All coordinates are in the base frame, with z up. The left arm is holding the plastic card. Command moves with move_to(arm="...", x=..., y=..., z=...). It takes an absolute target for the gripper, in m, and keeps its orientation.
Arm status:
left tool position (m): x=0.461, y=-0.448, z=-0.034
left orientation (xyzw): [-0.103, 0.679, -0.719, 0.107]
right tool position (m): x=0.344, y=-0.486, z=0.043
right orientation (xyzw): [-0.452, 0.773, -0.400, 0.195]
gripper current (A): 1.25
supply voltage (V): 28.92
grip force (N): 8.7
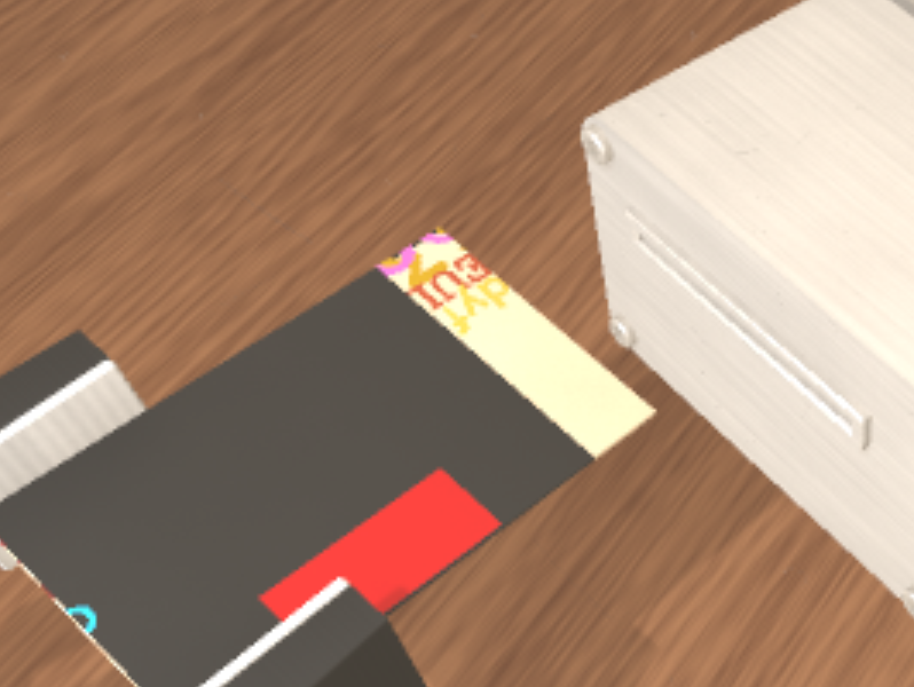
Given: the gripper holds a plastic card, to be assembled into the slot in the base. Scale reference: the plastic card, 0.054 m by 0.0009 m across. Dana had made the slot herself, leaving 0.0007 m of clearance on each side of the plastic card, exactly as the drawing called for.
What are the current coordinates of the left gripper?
x=0.461, y=-0.448, z=-0.034
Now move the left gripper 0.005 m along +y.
move_to(arm="left", x=0.461, y=-0.443, z=-0.034)
